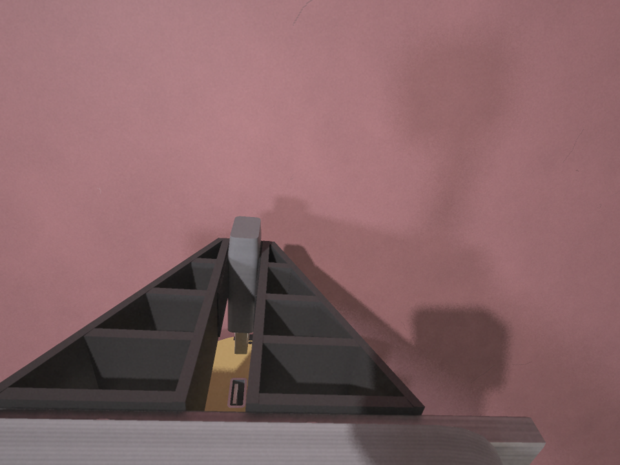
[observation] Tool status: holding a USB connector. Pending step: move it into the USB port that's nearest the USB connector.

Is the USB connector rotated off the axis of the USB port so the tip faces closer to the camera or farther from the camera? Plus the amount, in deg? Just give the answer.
0°
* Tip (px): [242, 342]
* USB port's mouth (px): [237, 392]
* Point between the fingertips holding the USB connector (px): [245, 259]
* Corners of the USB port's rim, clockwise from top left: [232, 379], [244, 379], [242, 405], [229, 405]
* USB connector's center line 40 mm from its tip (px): [245, 250]
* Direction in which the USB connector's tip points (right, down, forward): [-0.11, 0.89, 0.45]
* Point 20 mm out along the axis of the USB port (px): [238, 356]
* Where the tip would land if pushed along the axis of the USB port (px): [240, 392]
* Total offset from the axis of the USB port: 1.2 mm
